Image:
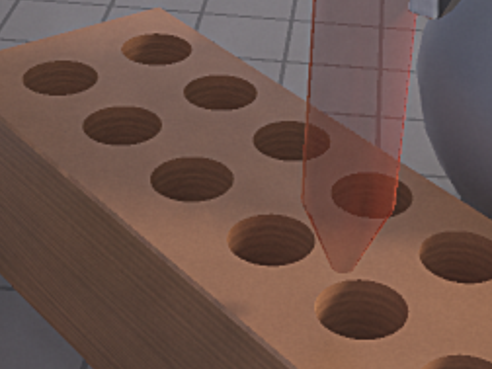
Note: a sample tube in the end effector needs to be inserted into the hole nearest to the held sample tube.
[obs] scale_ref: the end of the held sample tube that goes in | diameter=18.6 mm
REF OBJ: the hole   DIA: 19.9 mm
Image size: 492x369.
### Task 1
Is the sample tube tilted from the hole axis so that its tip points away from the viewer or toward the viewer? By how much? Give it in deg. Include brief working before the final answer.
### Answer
If it were straight, the sample tube would be seen about 53° from end-on
It's seen about 52° from end-on
Its top leans 53 - 52 = 1° toward the viewer, so its tip points away from the viewer
So: 1° away
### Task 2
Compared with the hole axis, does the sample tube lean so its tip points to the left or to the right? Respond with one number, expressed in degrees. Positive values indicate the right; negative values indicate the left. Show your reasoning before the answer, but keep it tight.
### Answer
Tip at (342, 266)
50 mm back along its center line: (361, 49)
If it were straight, that would be at (358, 48)
The difference has a component of 2.5 px to the right
At about 5.52 px/mm, that's 2.5 / 5.52 = 0.5 mm
Its top leans asin(0.5 / 50) = 1° that way, so its tip points to the left
So: -1
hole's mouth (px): (361, 308)
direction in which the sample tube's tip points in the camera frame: [-0.09, 0.82, 0.57]
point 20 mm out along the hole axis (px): (368, 231)
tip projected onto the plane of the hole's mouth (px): (339, 304)
